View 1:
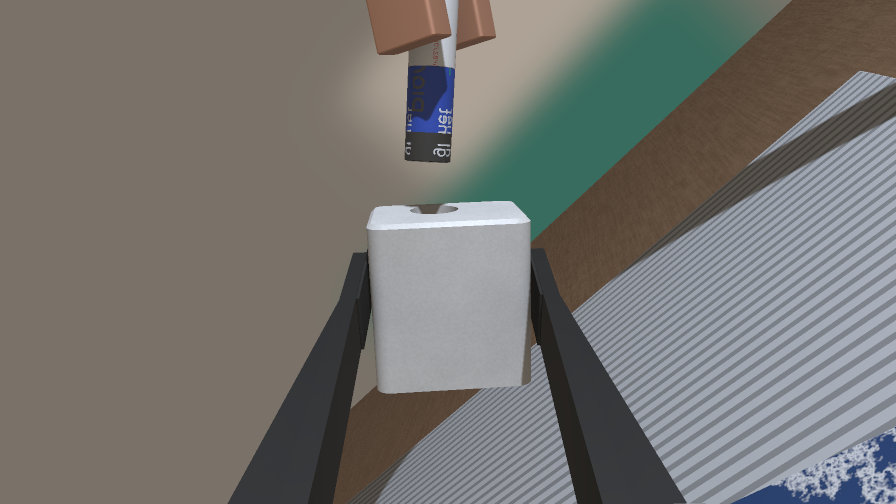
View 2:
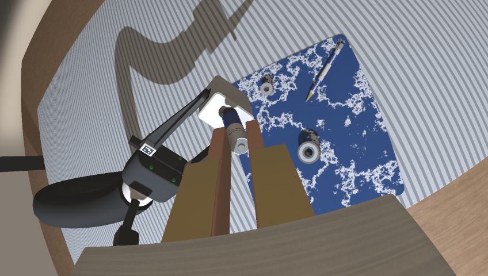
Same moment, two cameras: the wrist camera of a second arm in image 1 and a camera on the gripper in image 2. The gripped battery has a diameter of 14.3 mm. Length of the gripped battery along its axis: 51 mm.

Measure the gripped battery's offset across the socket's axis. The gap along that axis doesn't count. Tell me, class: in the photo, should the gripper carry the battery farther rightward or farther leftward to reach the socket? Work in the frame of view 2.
It should carry it farther leftward.
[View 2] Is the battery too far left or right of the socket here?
right
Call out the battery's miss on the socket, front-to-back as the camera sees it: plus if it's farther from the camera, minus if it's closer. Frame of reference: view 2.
-4.6 mm
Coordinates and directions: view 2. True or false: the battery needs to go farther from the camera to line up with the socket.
True
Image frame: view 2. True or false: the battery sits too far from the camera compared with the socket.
False
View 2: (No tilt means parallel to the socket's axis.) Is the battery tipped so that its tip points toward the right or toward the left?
Its tip points toward the left.
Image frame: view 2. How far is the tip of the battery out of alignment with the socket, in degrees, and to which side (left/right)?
7 degrees, left
